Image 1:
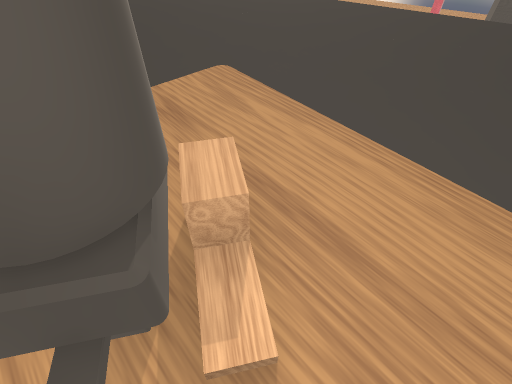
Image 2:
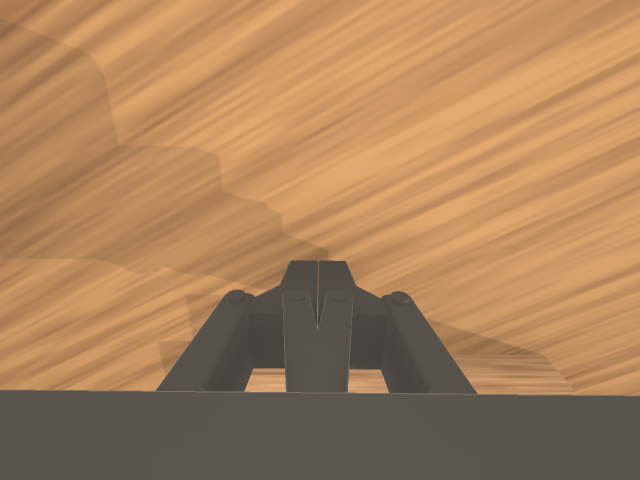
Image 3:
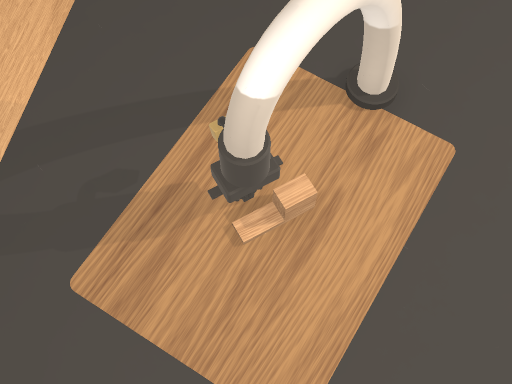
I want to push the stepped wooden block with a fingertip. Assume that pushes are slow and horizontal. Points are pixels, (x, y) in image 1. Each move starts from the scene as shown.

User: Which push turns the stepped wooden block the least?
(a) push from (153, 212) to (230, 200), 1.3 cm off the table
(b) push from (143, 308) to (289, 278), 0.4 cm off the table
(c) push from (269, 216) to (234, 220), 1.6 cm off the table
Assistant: (c)
